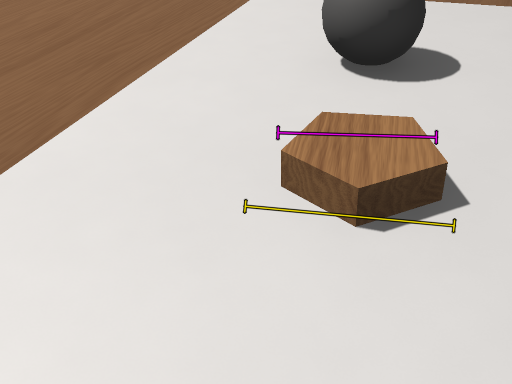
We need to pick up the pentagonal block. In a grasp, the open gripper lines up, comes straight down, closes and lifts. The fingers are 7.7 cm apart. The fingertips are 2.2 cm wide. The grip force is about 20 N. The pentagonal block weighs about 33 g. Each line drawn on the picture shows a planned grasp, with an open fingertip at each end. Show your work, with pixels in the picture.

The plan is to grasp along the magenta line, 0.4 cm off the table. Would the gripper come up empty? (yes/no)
Open fingertips: [278, 132] and [436, 137]
Way in: clear.
The fingers overlap it by 1.4 cm from their tips.
Width at the pads: 4.3 cm
Once gripped, the pads press on it about 20° from head-on.
Weight: about 33 g
Center of mass: [362, 161], 2.8 cm horizontally from the middle of where it's gripped
The pads can hold that.
Answer: no
